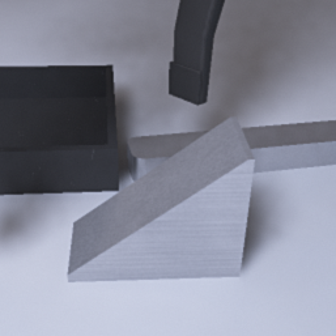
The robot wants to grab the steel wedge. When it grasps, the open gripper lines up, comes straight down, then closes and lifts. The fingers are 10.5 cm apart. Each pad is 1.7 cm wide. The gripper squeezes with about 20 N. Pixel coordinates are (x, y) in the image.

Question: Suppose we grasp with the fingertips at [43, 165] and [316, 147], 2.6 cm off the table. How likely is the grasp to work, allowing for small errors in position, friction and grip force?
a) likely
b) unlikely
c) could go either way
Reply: b
